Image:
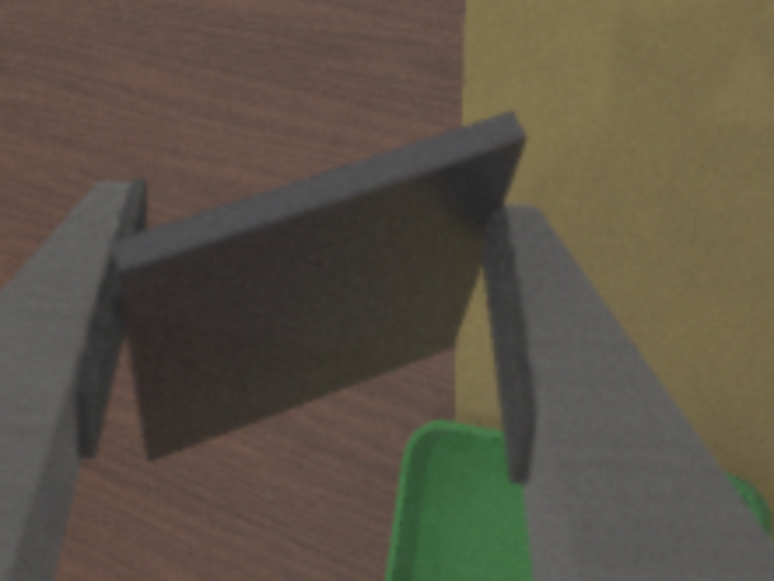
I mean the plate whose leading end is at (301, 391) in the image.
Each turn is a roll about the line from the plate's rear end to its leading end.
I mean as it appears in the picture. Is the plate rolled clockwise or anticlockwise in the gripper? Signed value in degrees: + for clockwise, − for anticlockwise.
-24
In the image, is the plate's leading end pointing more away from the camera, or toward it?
Away
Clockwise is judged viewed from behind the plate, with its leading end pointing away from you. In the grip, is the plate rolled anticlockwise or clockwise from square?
Anticlockwise
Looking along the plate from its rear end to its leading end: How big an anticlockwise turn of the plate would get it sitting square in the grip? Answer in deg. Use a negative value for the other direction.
-24
